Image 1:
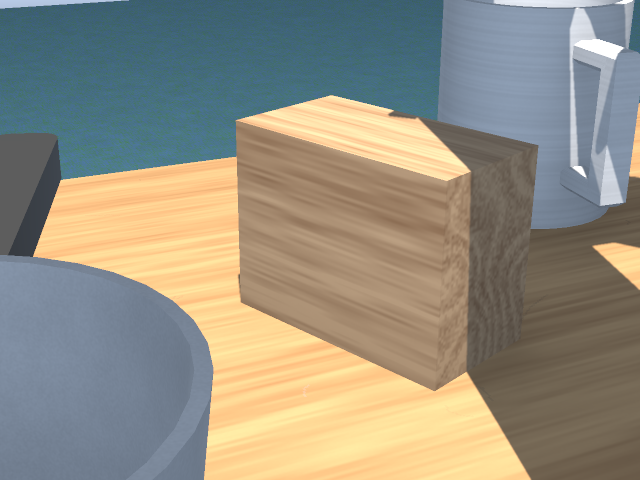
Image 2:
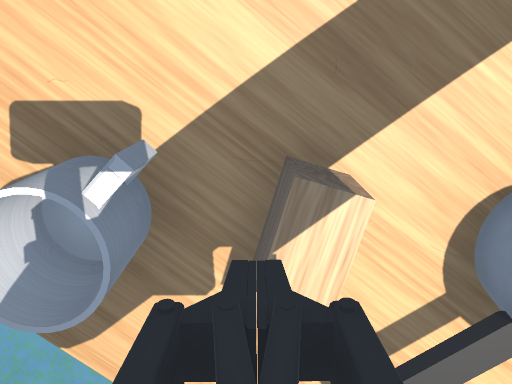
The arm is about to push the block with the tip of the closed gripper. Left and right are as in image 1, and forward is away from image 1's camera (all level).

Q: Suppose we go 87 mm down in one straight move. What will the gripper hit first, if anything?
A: Nothing
